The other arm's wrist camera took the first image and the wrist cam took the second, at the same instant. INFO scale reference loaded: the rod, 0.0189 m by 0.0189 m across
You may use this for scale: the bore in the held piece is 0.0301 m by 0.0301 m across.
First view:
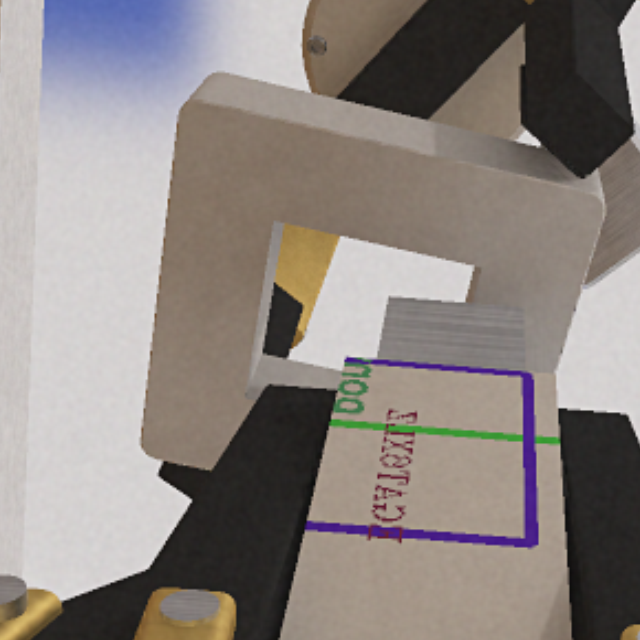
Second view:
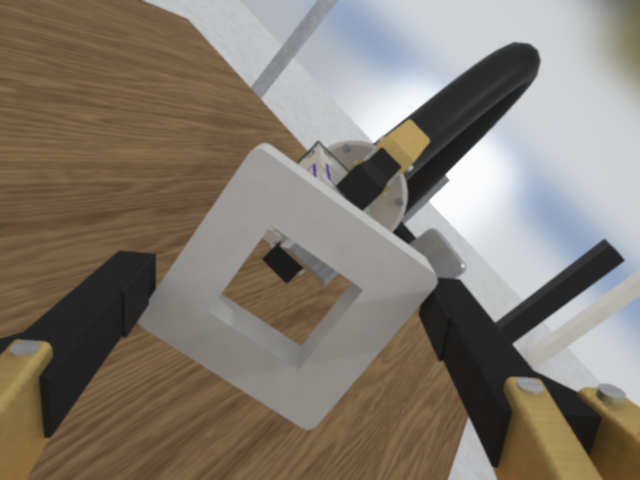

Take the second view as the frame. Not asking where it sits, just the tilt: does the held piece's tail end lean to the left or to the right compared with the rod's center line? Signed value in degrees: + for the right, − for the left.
-2
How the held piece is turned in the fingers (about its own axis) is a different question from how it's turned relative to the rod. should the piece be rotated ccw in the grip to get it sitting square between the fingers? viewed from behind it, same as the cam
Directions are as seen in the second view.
yes
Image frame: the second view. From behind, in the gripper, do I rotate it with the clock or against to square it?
against
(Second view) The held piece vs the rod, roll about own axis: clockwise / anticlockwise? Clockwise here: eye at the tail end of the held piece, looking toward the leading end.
anticlockwise
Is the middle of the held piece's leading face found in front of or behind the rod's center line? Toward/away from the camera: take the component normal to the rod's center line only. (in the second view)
behind
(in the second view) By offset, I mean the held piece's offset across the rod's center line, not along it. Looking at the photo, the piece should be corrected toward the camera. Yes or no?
Yes
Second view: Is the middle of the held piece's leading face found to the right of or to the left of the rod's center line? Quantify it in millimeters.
left, 10.4 mm
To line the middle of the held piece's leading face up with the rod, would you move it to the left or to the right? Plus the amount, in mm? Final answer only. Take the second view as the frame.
right, 10.4 mm
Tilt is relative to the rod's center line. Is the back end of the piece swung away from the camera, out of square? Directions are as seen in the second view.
No
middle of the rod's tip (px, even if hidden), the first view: (452, 351)
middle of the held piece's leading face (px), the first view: (359, 335)
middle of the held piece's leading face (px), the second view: (289, 282)
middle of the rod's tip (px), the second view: (324, 248)
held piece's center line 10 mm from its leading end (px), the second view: (286, 295)
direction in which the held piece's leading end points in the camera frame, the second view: [0.02, -0.28, 0.96]
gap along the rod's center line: 4.3 mm
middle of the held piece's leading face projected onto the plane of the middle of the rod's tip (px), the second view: (289, 276)
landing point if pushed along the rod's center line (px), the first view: (355, 350)
